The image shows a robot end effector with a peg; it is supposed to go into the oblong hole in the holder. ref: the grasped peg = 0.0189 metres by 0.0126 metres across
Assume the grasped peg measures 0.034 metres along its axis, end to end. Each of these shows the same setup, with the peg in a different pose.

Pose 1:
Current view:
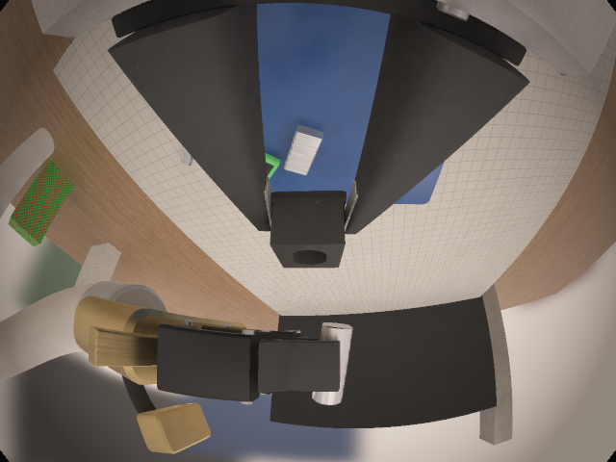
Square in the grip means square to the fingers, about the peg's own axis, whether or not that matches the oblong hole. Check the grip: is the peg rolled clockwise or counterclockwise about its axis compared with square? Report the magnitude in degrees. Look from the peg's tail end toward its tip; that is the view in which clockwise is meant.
11 deg clockwise

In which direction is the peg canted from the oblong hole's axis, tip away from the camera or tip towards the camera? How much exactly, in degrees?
7 deg towards

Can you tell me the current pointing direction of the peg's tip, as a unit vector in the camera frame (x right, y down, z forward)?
[0.13, -0.95, 0.28]

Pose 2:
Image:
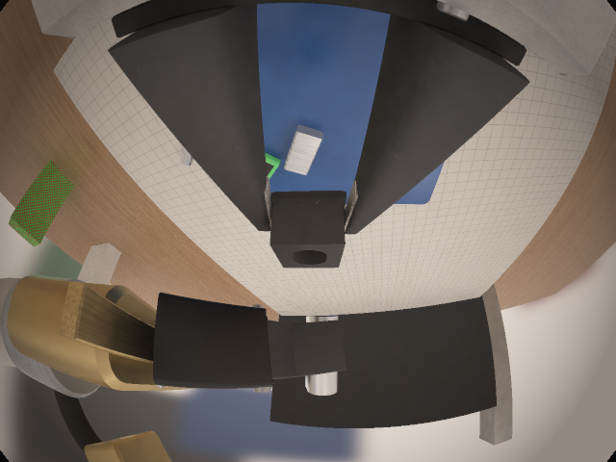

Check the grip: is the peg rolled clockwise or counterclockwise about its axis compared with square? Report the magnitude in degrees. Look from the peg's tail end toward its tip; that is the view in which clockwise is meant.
1 deg clockwise

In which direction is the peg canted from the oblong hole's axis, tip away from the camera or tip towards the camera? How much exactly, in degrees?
4 deg towards

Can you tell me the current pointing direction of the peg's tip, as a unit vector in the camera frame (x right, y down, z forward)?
[0.01, -0.94, 0.34]

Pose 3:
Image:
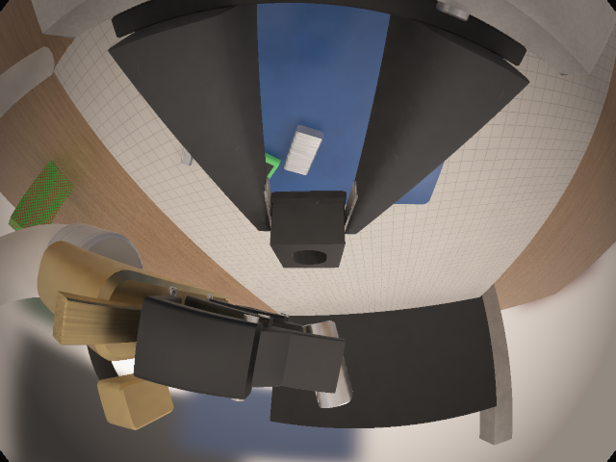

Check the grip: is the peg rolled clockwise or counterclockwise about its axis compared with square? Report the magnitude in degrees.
14 deg counterclockwise

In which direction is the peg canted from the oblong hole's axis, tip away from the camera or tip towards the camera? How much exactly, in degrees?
7 deg away

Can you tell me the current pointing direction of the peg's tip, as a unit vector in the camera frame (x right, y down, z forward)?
[-0.22, -0.84, 0.50]

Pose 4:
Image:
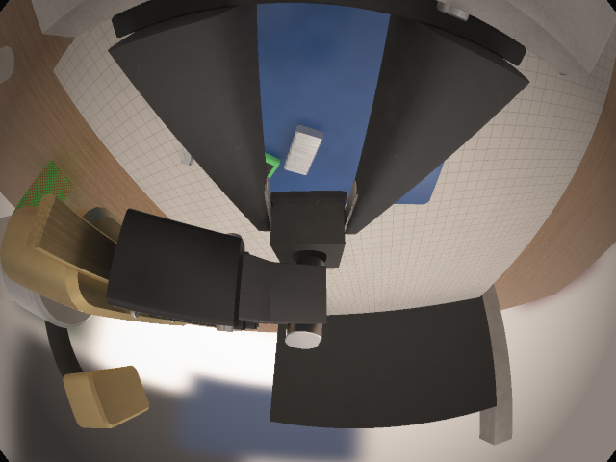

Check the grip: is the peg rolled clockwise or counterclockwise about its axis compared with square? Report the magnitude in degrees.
1 deg counterclockwise

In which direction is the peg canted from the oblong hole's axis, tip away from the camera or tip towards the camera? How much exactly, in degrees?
22 deg away

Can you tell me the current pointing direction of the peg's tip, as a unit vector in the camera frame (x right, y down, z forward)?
[0.07, -0.69, 0.72]

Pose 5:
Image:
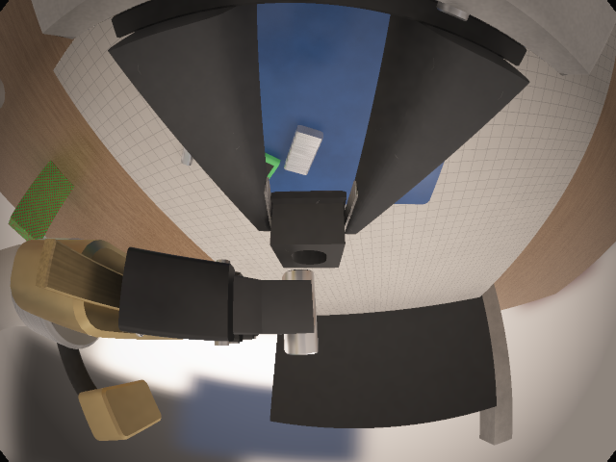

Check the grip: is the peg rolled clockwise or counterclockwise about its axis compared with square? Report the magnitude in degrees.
9 deg clockwise

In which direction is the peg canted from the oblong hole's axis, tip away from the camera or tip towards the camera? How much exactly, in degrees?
0 deg

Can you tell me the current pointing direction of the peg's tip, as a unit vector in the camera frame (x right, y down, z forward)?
[-0.05, -0.91, 0.40]

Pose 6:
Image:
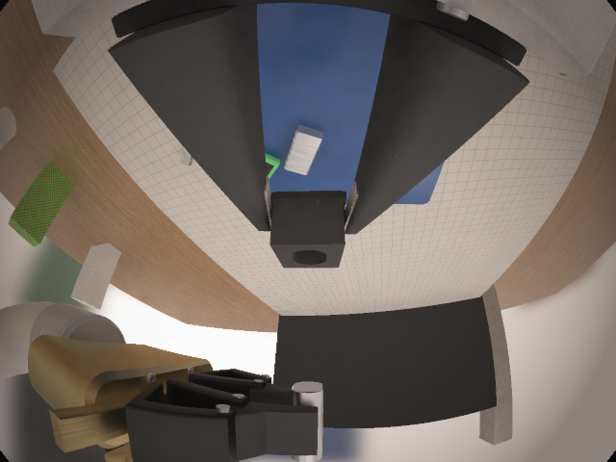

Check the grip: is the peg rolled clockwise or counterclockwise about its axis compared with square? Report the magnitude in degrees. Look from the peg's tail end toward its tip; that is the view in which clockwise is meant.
0 deg

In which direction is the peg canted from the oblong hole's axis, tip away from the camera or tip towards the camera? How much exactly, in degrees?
0 deg

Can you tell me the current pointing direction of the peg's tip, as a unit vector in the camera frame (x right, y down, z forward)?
[0.01, -0.92, 0.40]

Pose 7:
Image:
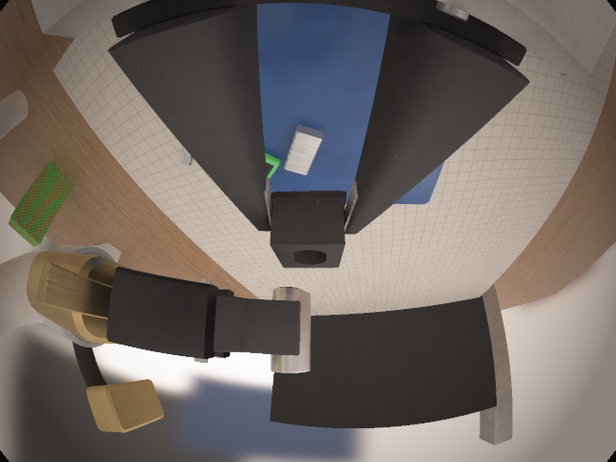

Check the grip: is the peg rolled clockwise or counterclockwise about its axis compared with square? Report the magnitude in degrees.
28 deg counterclockwise

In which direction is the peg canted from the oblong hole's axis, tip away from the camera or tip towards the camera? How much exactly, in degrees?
5 deg away

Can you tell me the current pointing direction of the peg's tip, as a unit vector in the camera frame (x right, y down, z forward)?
[0.01, -0.88, 0.48]

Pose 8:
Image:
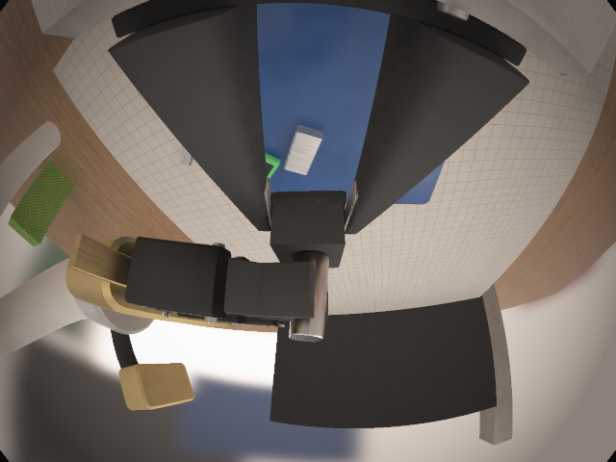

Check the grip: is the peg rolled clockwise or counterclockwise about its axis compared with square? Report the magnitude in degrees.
22 deg clockwise

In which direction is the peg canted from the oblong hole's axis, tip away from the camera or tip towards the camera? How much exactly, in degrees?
11 deg away

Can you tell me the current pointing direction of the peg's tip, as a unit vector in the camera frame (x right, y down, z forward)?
[0.10, -0.82, 0.56]
